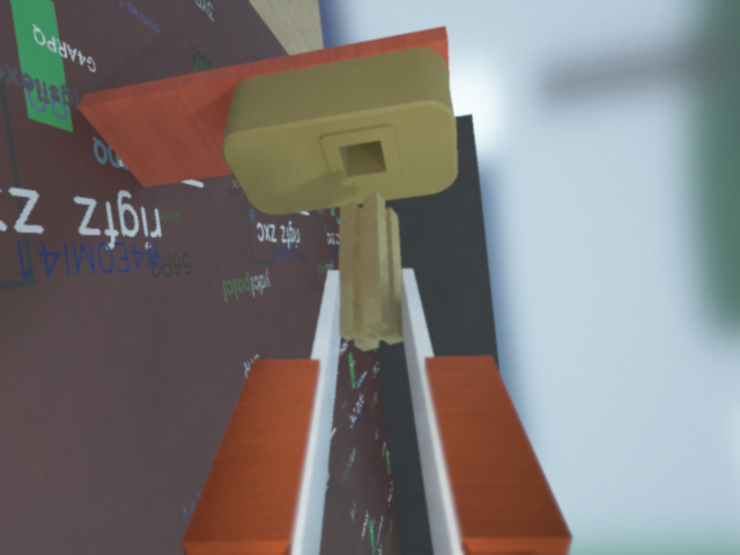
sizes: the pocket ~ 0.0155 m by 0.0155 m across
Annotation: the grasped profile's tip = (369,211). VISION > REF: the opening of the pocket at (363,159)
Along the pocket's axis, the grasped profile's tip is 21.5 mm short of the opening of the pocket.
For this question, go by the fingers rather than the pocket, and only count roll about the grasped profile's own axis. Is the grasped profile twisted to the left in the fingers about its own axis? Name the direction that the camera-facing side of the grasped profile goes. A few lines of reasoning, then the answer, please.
Across its tip, its midline runs from (351,219) to (387,204)
Square in the fingers, that would run from (348,212) to (390,211)
So it's rolled about 30° to the left
So: yes
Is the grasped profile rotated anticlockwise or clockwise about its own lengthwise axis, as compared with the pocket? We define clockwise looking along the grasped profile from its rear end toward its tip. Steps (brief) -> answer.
Across its tip, its midline runs from (351,219) to (387,204)
Matched to the pocket, that would run from (348,214) to (390,208)
So it's rolled about 21° anticlockwise
So: anticlockwise
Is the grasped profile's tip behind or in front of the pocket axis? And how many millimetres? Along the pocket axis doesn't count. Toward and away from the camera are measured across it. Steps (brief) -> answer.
Tip at (369,211), pocket at (363,159)
Gap along the axis ≈ 21.5 mm
Pushed straight in, it lands at (368,168)
Its miss has a component of 9.1 px away from the viewer
Scale that way ≈ 1.98 px/mm
Offset = 9.1 / 1.98 = 4.6 mm
So: 4.6 mm behind
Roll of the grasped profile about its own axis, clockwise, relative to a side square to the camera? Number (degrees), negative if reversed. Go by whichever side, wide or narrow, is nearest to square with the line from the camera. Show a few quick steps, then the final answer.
Across its tip, its midline runs from (351,219) to (387,204)
Square to the camera, that would run from (348,212) to (390,211)
So it's rolled about 30° anticlockwise
So: -30
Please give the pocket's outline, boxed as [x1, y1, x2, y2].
[338, 140, 386, 177]
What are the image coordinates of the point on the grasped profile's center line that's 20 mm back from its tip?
(370,257)
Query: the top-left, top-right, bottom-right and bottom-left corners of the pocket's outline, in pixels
(338,146), (380,140), (386,171), (347,177)
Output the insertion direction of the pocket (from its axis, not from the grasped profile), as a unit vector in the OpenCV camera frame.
[-0.01, -0.84, 0.54]
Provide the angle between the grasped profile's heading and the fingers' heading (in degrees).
34
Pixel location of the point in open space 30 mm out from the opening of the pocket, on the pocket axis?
(364,222)
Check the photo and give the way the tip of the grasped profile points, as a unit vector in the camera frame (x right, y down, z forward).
[-0.01, -0.84, 0.54]
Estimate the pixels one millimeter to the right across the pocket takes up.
2.7
